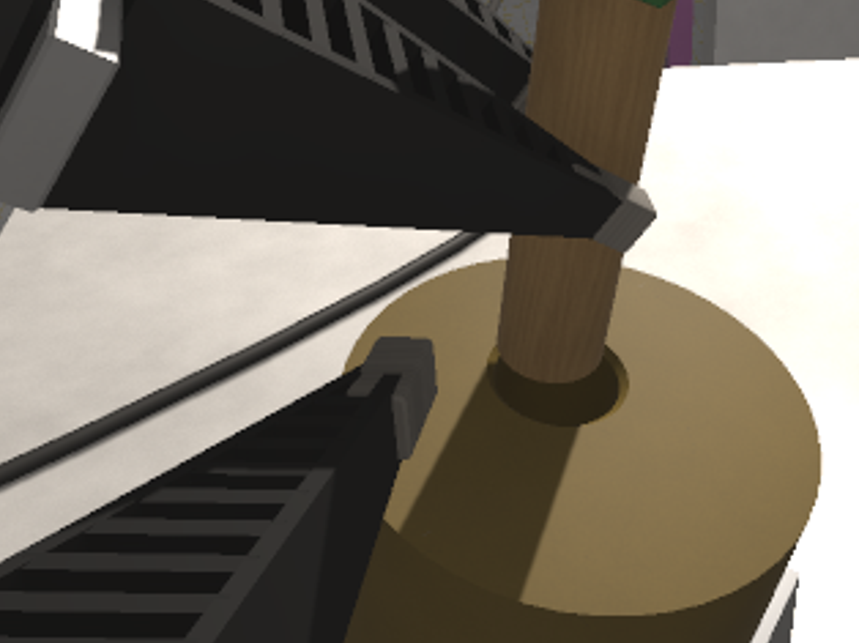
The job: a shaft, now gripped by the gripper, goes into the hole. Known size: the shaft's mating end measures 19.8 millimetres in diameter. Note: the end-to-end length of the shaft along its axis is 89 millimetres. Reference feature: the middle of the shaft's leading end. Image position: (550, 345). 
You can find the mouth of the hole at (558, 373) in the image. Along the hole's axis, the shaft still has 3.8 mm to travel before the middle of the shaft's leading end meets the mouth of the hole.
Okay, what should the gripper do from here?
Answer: Move the shaft 2.6 mm right and 3.1 mm to the near side. Then push it straight in.
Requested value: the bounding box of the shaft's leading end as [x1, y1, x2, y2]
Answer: [496, 309, 602, 383]
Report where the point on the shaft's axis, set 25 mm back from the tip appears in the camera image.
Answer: (567, 239)
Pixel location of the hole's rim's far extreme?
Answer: (567, 332)
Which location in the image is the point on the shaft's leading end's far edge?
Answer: (557, 311)
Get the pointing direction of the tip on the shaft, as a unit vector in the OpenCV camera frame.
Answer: [-0.19, 0.74, 0.64]
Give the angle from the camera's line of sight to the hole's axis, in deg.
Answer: 47°
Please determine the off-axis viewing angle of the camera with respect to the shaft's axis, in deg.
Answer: 47°
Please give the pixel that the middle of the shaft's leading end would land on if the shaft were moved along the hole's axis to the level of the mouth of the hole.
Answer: (547, 359)
